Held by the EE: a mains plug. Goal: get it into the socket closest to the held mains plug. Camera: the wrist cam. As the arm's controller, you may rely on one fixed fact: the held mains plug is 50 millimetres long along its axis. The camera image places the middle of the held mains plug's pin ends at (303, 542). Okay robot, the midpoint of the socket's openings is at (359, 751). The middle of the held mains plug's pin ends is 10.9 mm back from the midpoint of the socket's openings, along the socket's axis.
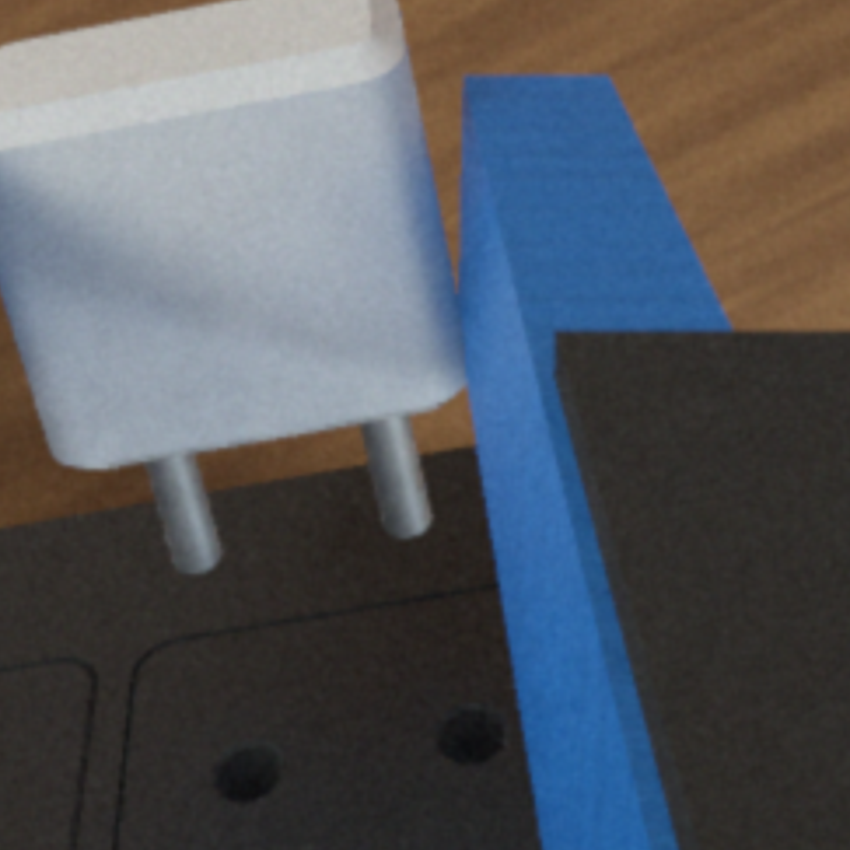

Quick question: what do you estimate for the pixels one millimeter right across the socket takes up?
12.0
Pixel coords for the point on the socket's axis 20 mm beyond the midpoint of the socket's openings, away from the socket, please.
(311, 566)
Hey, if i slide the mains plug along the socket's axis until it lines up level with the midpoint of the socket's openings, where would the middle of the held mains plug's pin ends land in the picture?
(327, 636)
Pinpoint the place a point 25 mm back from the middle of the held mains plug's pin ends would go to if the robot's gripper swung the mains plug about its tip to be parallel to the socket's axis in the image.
(242, 309)
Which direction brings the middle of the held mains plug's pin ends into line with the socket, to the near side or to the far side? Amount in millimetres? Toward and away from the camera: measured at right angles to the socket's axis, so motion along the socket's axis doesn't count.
near side, 13.8 mm
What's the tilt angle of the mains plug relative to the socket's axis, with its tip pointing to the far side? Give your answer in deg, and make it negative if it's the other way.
0
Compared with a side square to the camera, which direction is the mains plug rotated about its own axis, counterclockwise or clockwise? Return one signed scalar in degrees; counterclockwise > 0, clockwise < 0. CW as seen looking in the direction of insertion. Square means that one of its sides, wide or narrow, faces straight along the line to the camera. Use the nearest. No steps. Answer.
-10
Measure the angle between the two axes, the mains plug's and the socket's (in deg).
0°
